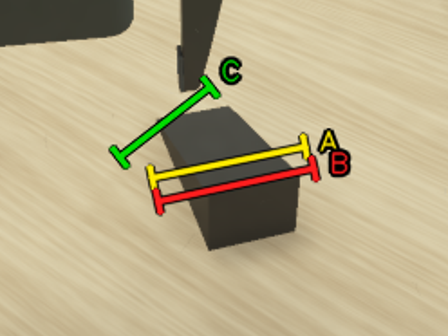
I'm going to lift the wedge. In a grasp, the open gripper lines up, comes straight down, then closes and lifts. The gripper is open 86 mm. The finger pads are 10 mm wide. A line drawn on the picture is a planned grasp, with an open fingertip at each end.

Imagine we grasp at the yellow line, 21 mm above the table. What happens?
It's held firmly, and lifts cleanly.
